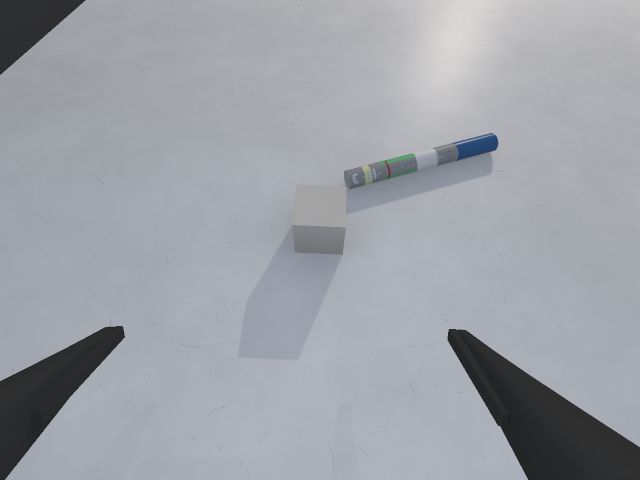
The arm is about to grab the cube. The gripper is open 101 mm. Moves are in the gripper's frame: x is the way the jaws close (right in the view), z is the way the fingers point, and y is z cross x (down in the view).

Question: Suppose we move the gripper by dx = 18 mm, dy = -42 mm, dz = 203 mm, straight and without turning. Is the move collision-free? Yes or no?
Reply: Yes
